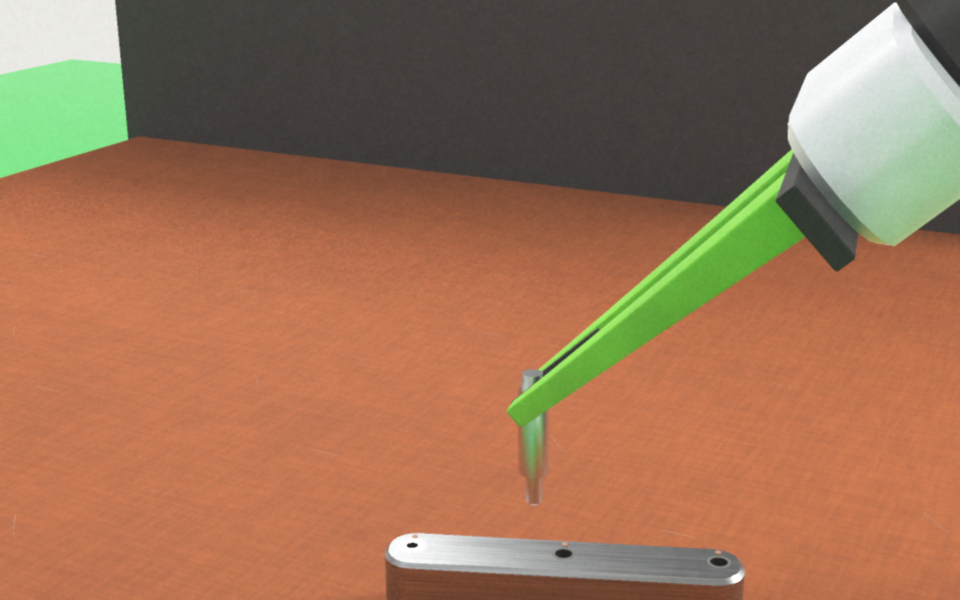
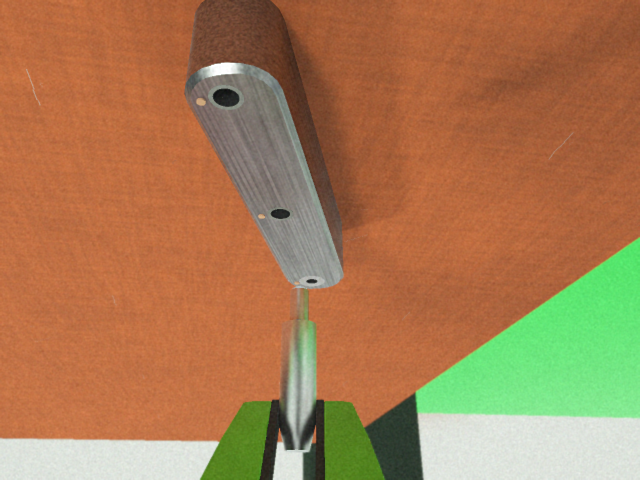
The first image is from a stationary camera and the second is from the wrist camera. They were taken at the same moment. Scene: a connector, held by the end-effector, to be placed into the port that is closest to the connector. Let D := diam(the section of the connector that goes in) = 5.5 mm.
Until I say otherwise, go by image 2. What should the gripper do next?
Move the connector 6 mm left and 8 mm to the near side. Then push it straight in.
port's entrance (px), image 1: (563, 553)
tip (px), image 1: (534, 502)
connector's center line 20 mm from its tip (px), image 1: (533, 445)
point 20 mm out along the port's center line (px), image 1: (564, 498)
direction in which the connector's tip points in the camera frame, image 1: [0.02, 0.95, 0.32]
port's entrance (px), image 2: (280, 213)
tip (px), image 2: (299, 288)
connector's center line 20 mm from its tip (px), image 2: (298, 356)
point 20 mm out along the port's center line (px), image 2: (278, 276)
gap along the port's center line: 20 mm
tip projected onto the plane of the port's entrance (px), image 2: (300, 227)
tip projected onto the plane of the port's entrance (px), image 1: (533, 558)
